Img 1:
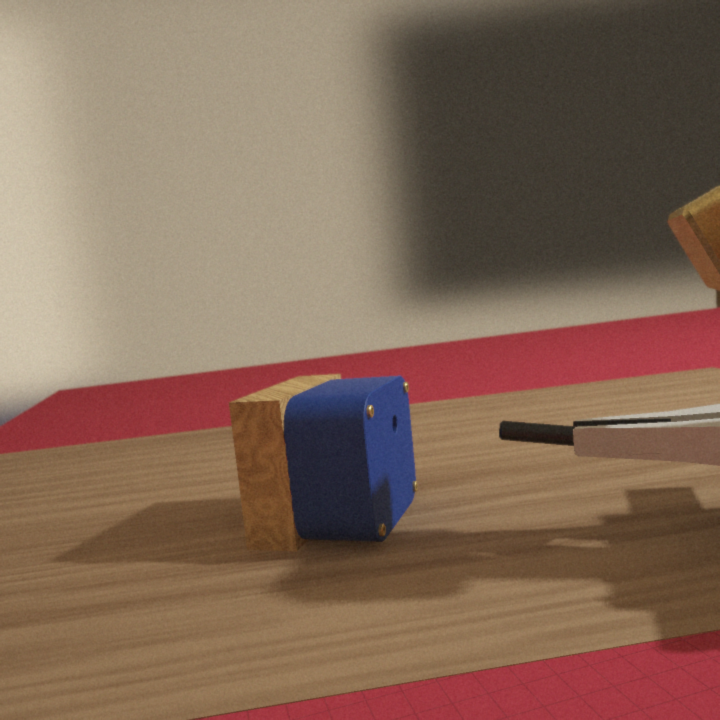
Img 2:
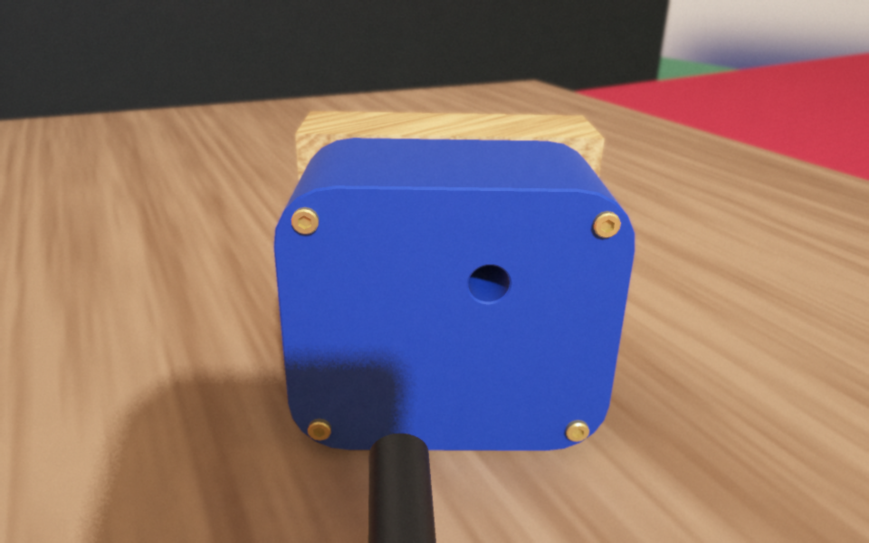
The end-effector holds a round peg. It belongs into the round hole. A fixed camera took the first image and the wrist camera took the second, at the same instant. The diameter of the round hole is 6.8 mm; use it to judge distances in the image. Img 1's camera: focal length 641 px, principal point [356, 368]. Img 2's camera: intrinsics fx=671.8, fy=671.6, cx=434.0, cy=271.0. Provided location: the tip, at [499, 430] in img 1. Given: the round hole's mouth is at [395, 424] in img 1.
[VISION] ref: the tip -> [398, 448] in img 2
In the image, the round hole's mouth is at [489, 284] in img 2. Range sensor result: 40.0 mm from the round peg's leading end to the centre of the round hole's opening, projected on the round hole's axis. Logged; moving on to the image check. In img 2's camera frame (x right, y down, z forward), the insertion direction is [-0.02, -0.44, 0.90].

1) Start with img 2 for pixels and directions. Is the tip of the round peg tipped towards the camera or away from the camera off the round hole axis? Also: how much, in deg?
towards, 8°

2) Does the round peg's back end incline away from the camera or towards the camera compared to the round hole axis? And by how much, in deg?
away, 8°

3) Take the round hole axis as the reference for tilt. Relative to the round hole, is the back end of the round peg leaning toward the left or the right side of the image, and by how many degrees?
Toward the right side, 3 degrees

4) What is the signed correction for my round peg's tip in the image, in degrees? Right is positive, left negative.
3°

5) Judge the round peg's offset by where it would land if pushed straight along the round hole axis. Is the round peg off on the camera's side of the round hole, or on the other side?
the camera's side

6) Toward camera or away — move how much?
1.3 mm away from the camera.

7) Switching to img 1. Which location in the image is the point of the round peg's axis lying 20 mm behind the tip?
[562, 435]

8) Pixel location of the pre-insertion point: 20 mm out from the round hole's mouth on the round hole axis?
[447, 422]

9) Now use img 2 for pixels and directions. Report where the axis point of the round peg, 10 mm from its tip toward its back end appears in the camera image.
[401, 526]

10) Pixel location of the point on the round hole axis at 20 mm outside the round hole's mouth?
[502, 350]

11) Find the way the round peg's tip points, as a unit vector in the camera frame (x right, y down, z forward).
[-0.07, -0.55, 0.83]

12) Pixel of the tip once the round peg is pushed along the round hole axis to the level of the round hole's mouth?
[406, 283]

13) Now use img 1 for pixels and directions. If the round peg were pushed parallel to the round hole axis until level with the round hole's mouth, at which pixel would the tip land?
[385, 433]
